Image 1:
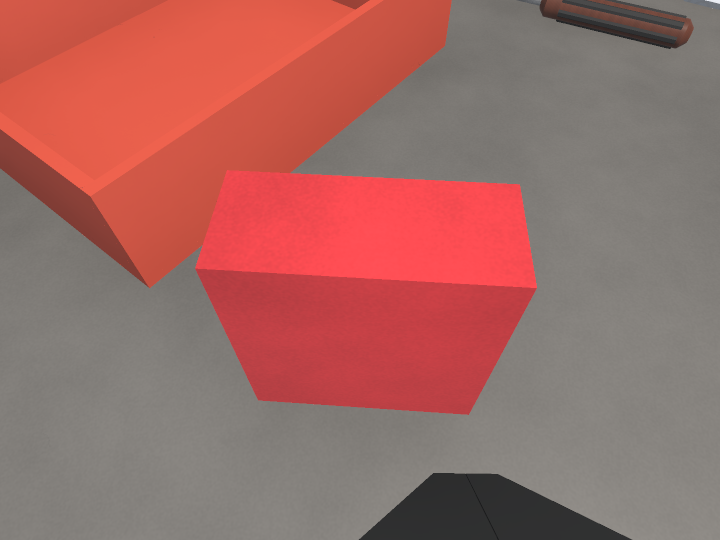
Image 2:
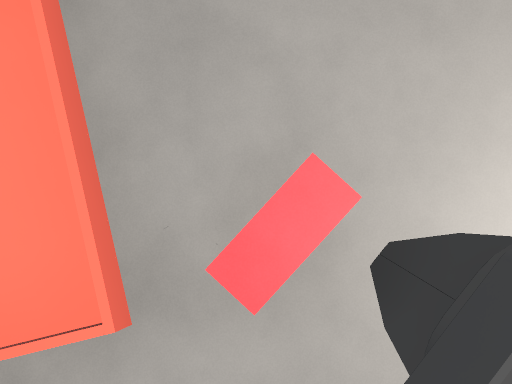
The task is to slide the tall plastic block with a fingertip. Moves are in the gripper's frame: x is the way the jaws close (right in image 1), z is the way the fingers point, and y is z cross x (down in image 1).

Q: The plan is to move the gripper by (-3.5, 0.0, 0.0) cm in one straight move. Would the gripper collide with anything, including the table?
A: No.

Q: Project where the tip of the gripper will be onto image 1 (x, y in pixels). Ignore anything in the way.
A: (287, 481)
